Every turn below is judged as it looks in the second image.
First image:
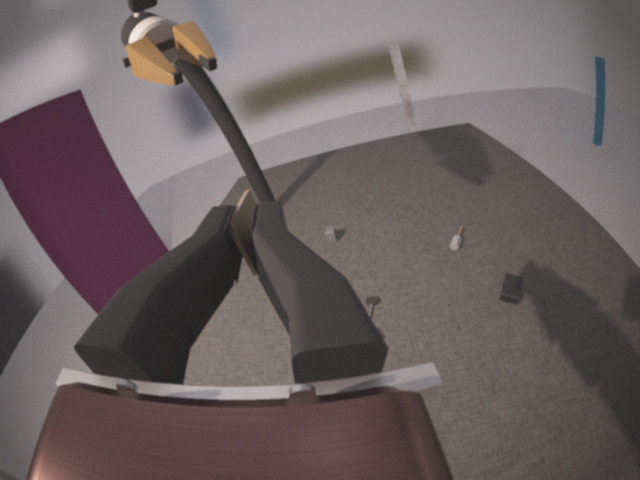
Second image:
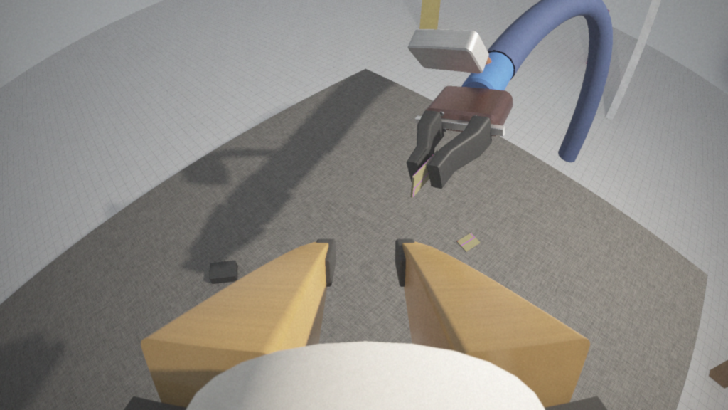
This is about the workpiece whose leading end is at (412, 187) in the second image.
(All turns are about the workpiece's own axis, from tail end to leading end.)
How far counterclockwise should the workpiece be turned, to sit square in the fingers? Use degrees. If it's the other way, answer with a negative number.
16.9

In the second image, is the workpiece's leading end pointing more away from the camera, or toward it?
toward

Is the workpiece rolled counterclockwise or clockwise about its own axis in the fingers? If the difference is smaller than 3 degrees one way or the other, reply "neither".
clockwise
